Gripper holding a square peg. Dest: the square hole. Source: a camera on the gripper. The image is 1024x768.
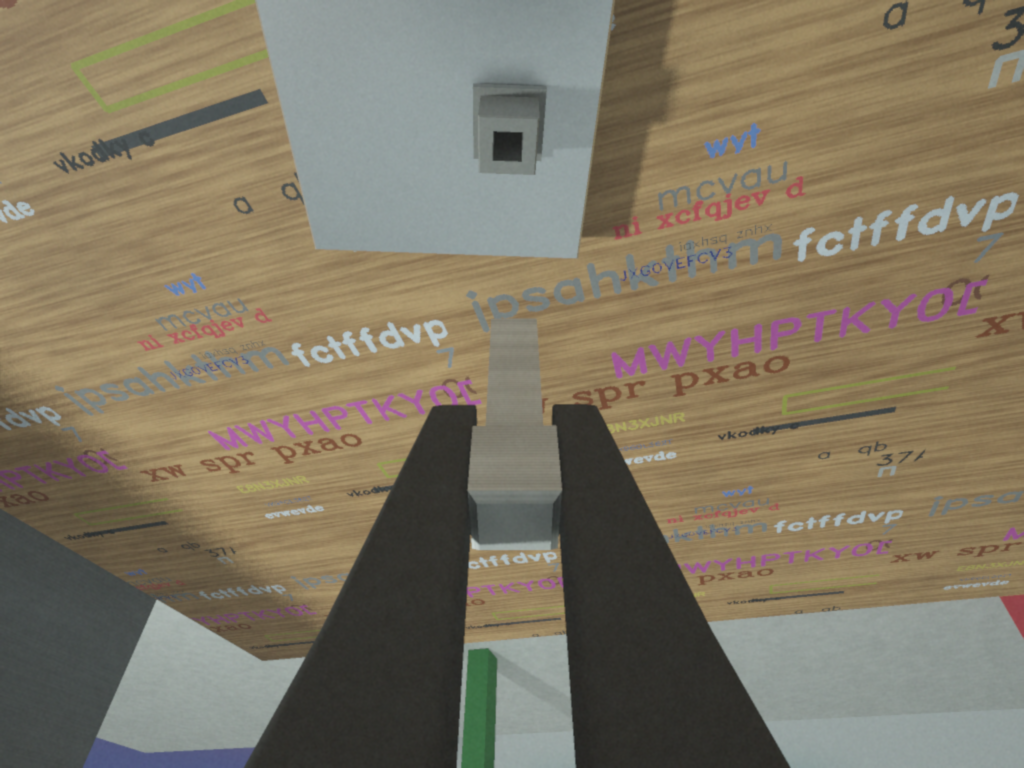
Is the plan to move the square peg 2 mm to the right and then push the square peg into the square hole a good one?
Not yet. That move goes the wrong way. Swing the square peg's back end 8.5 degrees away from the viewer, pivoting on its tip. Twist it 2.6 degrees clockwise, as seen from its back end. Move the square peg 2 mm to the left. Then push it straight in.
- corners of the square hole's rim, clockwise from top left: x=492, y=131, x=523, y=132, x=522, y=161, x=492, y=160
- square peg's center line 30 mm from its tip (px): x=514, y=466
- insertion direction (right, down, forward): [0.02, -0.72, 0.69]
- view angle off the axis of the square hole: 24.4 degrees
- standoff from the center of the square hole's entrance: 71 mm
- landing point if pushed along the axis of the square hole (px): x=516, y=147
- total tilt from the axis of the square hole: 8.5 degrees
